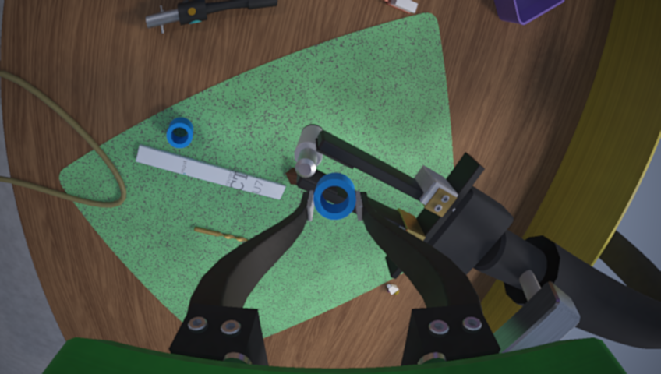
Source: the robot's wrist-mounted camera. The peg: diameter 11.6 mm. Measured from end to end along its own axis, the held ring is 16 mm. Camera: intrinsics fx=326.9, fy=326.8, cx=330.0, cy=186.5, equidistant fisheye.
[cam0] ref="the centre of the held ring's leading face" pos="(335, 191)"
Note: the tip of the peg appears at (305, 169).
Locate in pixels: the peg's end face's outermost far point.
(304, 175)
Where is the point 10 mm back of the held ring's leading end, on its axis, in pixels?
(334, 196)
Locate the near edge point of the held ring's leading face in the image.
(337, 172)
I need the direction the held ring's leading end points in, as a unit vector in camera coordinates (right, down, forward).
[0.03, -0.25, 0.97]
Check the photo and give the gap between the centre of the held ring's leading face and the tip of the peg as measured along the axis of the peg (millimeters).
7.5
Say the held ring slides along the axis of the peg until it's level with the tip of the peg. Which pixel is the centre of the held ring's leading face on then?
(335, 185)
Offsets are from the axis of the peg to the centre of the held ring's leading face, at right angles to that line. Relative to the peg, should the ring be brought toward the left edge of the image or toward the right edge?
It should be brought toward the left edge.
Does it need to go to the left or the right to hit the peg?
left
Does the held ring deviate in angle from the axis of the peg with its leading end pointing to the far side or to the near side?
far side
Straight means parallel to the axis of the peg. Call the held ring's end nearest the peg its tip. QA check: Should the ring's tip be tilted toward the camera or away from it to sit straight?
The tip should be tilted 10.5° toward the camera.
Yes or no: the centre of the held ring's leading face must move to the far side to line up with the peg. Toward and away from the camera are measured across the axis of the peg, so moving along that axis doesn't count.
no
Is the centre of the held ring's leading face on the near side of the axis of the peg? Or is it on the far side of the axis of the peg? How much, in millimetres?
7.9 mm to the far side
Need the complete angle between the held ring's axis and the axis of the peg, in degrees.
10.7
